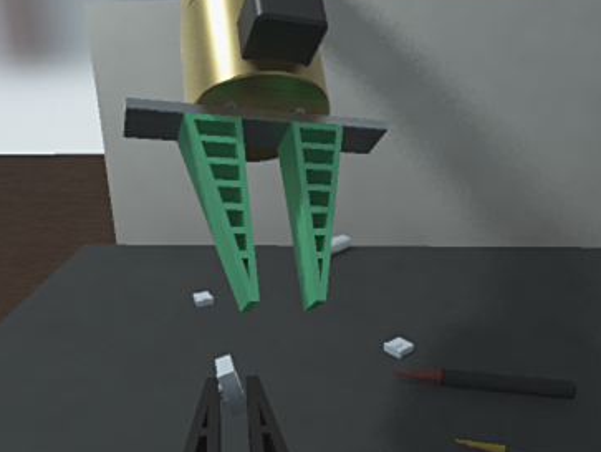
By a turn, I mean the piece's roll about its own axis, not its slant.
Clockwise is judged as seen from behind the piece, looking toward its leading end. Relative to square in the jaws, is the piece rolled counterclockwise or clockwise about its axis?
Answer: counterclockwise
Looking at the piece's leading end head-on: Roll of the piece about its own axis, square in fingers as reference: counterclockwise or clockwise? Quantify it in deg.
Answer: clockwise, 17.4°
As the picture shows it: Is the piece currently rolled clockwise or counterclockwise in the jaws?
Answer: counterclockwise
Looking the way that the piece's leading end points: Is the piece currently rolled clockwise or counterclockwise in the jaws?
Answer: counterclockwise
